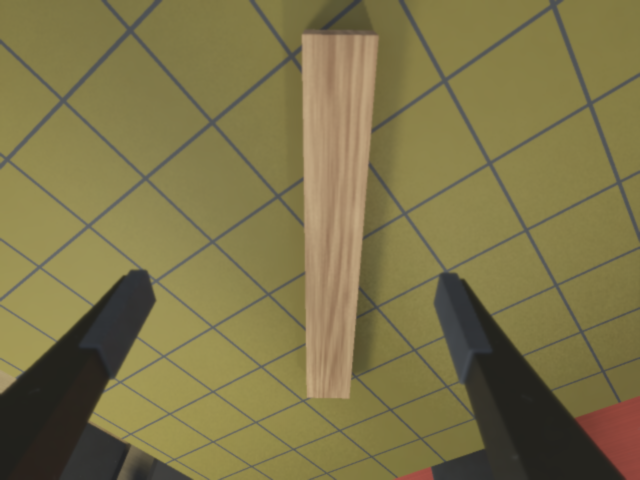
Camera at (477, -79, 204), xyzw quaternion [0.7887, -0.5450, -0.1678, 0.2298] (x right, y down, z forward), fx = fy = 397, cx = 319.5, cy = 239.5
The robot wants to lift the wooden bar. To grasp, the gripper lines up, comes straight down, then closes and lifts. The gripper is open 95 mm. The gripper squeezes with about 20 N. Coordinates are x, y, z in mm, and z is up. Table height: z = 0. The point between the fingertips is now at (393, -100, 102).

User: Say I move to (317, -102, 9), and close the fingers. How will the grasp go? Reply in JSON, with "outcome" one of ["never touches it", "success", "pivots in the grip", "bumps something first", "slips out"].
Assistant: {"outcome": "bumps something first"}

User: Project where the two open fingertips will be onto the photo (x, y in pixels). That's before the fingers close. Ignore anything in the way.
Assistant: (194, 279) and (345, 281)
